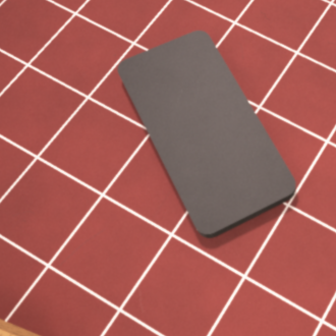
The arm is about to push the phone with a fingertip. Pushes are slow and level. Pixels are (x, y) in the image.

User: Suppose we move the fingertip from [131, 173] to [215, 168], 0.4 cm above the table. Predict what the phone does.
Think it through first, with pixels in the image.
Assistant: In the image, it goes mostly right.
The center of mass is at [204, 127].
The push's line passes below the center of mass.
Pushing right, below the center of mass, turns it counterclockwise.
Answer: It slides, and turns counterclockwise by about 25° (seen from above).
